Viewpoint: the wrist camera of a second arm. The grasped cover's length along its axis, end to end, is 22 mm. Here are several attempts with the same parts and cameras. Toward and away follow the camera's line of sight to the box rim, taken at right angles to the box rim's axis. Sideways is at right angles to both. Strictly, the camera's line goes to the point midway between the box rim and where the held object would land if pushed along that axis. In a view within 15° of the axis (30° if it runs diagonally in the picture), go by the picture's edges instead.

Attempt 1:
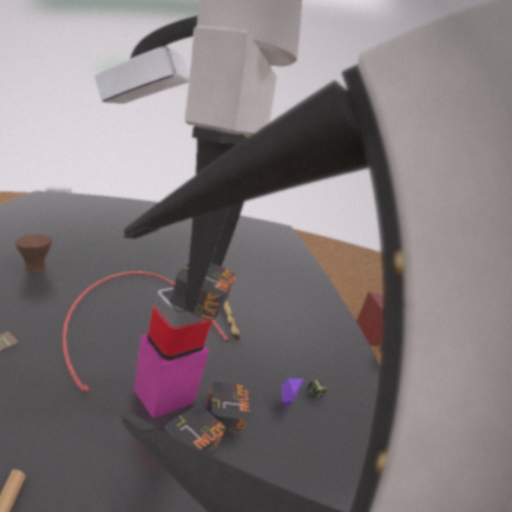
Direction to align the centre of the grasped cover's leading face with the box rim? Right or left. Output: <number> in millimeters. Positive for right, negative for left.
-11

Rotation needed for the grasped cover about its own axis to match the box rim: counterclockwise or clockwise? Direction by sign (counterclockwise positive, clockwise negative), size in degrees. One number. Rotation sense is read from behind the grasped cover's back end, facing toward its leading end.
-32

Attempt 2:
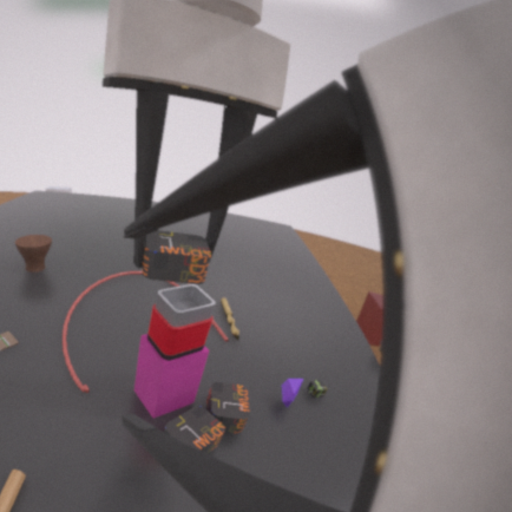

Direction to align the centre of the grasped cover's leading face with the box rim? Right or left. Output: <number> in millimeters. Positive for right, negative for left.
15

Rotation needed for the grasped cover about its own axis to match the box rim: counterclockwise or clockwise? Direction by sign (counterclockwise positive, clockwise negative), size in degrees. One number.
30

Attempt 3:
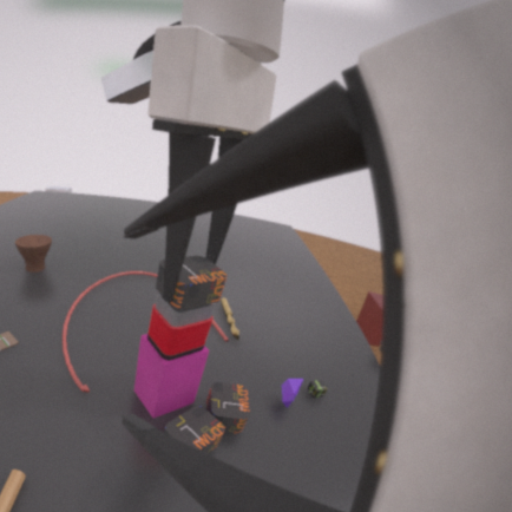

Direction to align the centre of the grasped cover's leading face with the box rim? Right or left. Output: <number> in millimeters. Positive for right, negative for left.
0

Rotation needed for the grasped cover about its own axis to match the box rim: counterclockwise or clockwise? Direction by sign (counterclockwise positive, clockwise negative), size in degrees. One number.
0

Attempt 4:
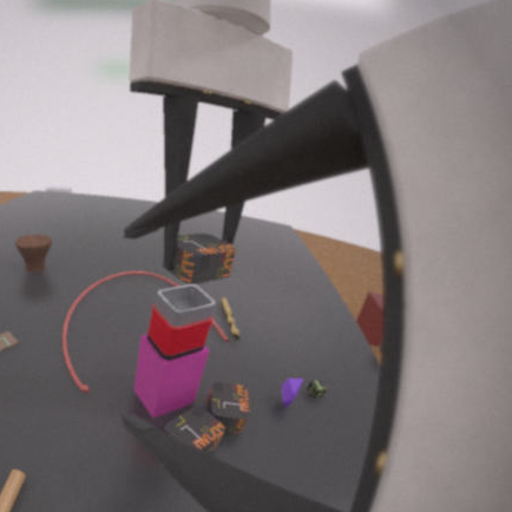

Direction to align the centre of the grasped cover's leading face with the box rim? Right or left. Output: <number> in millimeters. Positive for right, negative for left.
-3

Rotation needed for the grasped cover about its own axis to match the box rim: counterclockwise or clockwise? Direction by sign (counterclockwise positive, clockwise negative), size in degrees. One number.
-2

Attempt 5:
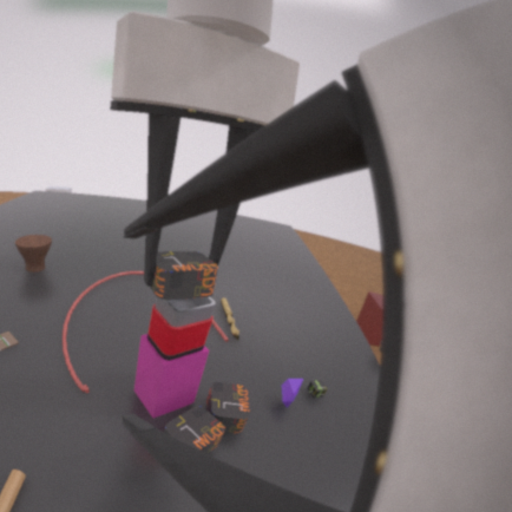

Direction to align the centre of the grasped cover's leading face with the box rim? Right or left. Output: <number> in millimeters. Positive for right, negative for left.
7

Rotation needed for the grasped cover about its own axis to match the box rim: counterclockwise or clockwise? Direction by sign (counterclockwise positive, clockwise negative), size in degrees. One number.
13

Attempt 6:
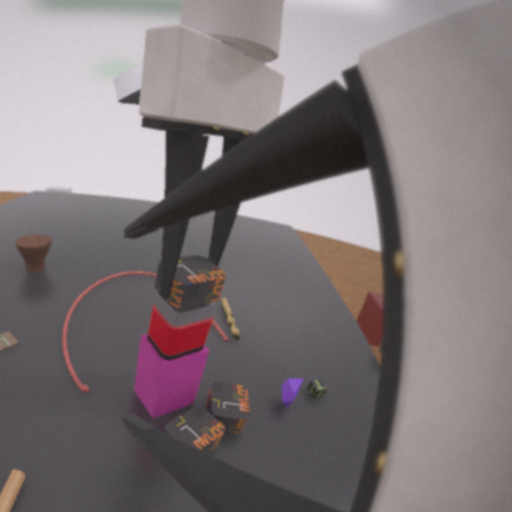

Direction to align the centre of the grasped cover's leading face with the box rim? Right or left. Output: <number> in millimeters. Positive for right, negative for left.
0

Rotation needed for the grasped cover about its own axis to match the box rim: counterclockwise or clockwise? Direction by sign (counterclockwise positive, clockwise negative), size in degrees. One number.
0

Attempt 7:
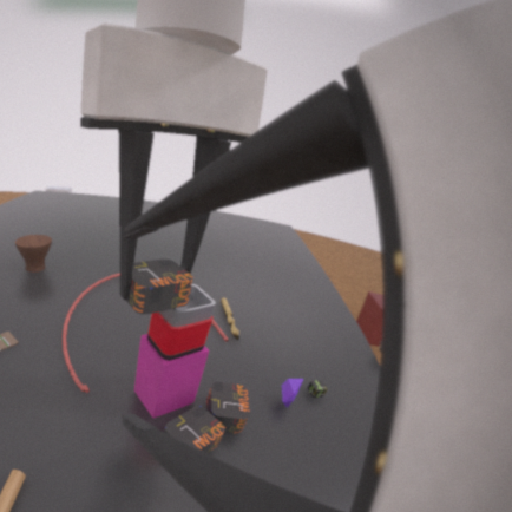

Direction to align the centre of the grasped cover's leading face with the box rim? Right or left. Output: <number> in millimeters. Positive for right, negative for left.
25

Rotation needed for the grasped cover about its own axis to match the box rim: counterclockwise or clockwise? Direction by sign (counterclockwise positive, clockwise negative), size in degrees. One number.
0

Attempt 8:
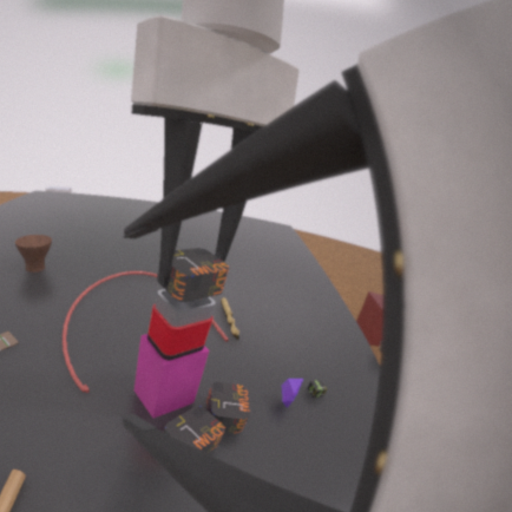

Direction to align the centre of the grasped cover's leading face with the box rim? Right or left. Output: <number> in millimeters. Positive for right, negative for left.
0

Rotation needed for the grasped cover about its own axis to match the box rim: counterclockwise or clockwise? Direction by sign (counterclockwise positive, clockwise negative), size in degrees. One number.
0
